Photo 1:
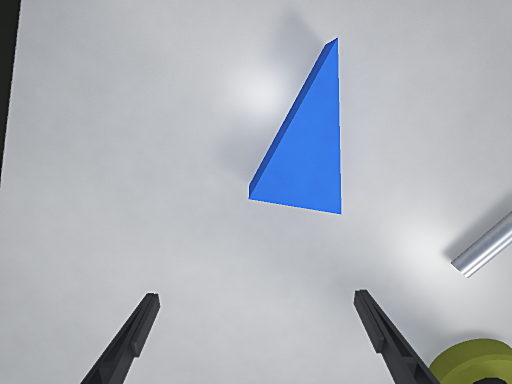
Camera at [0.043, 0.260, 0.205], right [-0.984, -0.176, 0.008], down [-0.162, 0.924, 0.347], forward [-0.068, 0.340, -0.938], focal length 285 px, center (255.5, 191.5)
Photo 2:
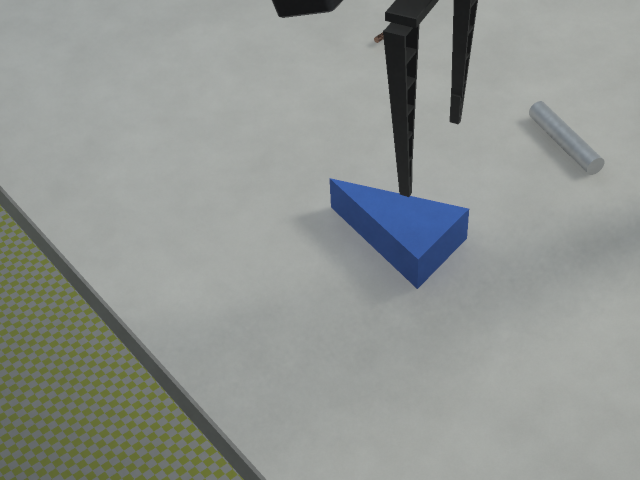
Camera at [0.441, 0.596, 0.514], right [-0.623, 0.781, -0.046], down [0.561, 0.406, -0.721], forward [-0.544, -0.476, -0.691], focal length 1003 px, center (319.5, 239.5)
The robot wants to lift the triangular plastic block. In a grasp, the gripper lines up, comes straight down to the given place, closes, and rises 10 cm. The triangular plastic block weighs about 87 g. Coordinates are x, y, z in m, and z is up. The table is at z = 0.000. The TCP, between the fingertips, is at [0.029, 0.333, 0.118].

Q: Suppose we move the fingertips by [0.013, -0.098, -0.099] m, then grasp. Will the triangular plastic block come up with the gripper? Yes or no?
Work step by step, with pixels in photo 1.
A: Open fingertips: [200, 43] and [326, 41]
Their height above the table: 0.019 m
Way in: a finger hits the triangular plastic block at [333, 44].
Answer: No

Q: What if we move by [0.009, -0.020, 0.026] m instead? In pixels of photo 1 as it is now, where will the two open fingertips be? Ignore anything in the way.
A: [101, 305] and [377, 301]

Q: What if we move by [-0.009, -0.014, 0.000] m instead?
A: [187, 273] and [388, 269]

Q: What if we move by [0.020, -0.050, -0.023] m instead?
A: [132, 146] and [321, 143]

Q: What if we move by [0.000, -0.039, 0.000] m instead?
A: [166, 206] and [388, 202]

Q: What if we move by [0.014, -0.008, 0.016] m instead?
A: [99, 310] and [335, 306]

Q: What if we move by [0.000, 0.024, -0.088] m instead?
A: [196, 238] and [302, 236]

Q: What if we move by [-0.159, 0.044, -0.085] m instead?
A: [406, 295] and [504, 294]
